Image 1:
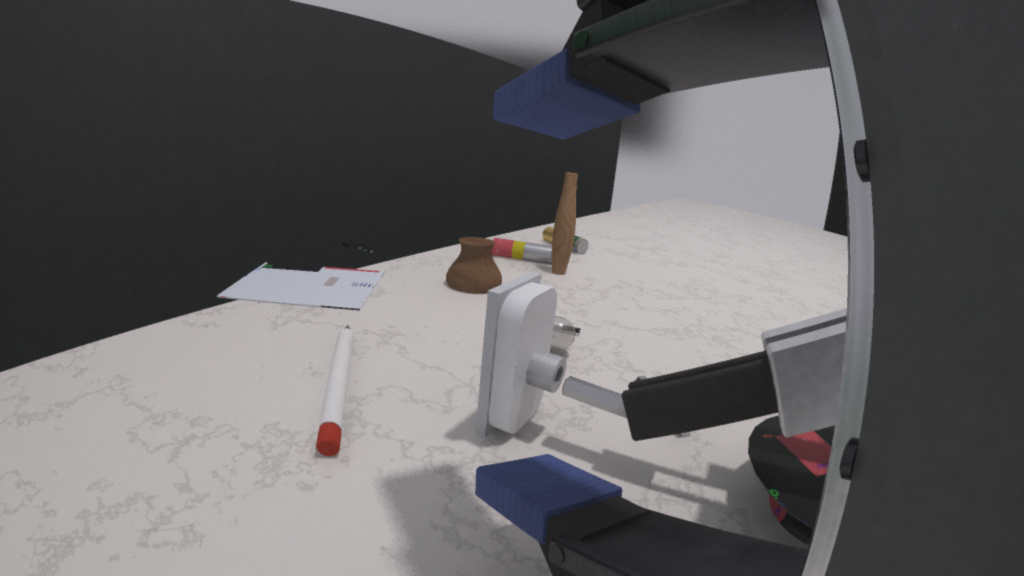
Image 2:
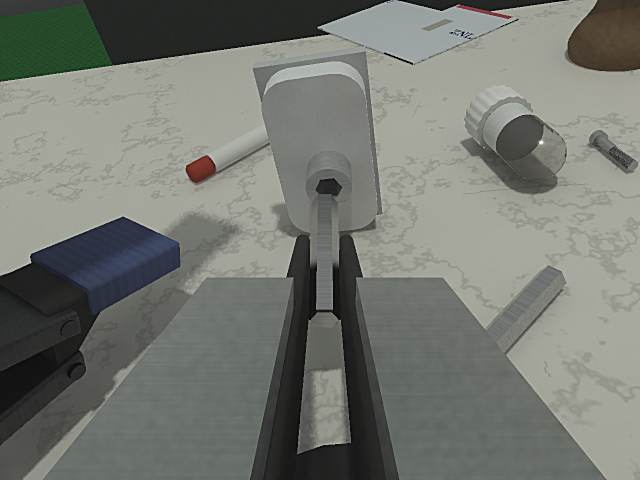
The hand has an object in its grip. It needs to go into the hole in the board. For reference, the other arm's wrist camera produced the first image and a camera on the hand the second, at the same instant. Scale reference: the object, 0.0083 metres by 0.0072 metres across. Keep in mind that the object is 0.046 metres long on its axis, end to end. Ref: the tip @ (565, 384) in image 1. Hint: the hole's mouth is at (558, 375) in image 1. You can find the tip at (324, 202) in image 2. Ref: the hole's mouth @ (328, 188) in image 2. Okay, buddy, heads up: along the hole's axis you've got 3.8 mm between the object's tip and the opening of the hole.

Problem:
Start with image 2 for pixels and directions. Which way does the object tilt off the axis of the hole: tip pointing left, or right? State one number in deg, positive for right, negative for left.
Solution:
-1
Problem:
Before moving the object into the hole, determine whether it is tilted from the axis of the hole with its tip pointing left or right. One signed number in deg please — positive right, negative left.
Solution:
-1
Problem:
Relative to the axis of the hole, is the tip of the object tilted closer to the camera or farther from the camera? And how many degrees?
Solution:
Closer, 2 degrees
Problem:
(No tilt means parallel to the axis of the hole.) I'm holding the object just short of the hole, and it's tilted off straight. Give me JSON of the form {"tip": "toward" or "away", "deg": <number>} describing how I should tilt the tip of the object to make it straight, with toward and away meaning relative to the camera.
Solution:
{"tip": "away", "deg": 2}
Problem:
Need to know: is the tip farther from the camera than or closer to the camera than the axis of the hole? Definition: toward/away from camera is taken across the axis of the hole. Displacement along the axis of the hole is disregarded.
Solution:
Farther
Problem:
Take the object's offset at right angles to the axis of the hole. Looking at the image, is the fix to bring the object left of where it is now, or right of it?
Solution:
The fix is to bring it right.
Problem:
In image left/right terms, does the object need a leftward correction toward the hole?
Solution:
No
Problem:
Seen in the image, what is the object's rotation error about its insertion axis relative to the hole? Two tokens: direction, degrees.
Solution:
clockwise 9
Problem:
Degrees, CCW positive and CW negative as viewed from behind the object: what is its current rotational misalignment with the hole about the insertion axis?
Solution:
-9°
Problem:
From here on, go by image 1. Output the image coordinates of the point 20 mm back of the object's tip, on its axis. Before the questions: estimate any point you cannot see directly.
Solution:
(612, 401)
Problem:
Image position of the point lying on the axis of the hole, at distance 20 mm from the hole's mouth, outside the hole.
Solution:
(605, 390)
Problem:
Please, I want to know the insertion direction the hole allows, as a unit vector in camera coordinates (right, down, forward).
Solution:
[-0.87, -0.24, 0.43]
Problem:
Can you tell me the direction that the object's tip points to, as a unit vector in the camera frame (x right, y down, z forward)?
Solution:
[-0.87, -0.27, 0.40]
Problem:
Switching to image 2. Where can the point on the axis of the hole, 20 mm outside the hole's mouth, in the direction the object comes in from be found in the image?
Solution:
(327, 228)
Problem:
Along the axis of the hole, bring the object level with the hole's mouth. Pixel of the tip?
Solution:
(324, 195)
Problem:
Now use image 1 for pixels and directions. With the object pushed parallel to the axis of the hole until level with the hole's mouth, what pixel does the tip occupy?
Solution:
(556, 381)
